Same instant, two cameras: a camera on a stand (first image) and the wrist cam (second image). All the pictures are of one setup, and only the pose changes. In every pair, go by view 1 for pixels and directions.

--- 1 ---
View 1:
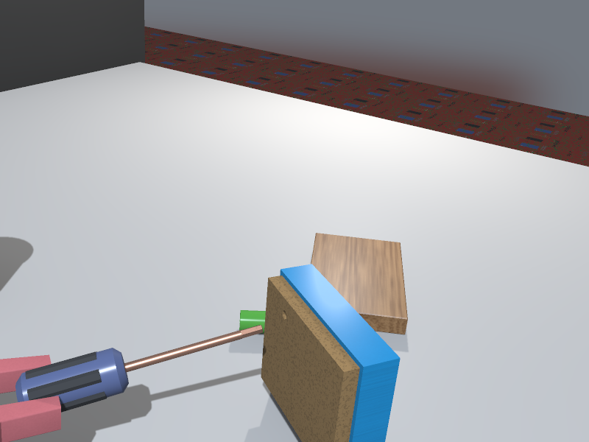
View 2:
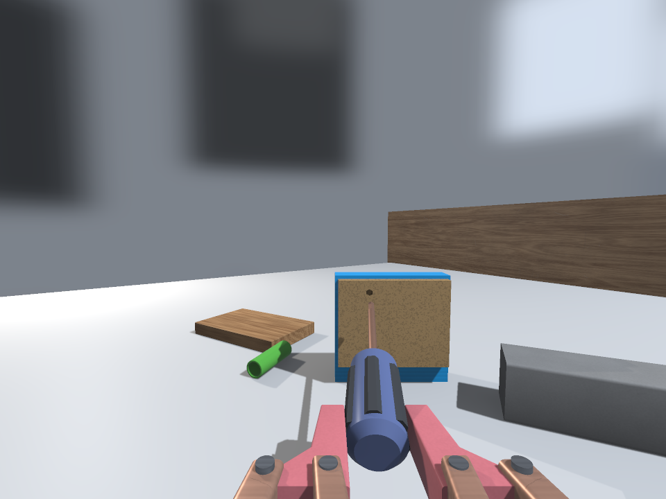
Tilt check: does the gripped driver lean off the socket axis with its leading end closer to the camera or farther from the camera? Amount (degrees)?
11° closer
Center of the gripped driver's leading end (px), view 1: (261, 328)

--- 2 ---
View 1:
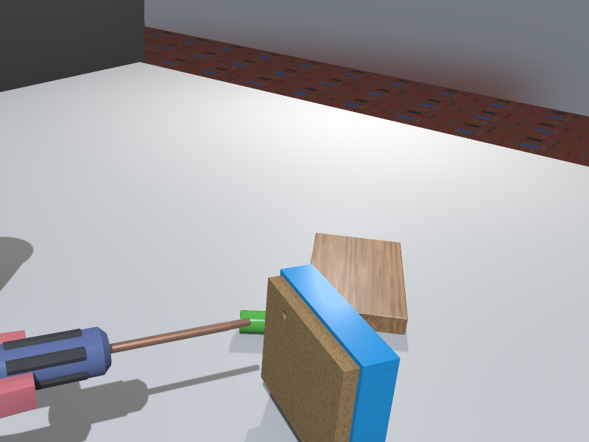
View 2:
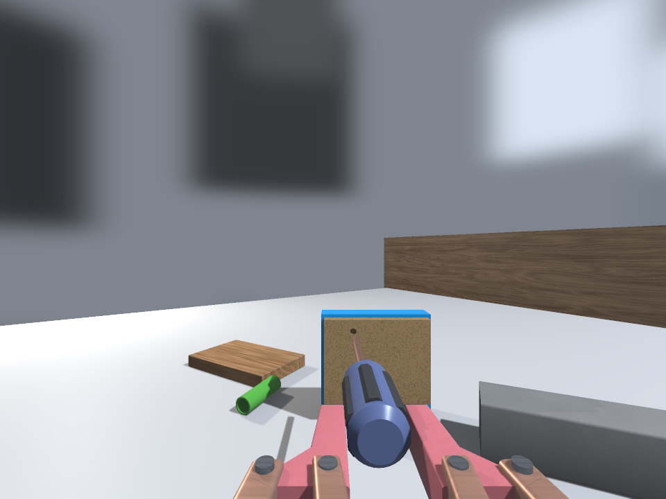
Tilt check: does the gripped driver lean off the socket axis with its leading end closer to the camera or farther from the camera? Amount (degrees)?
0°
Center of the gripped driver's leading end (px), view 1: (249, 321)
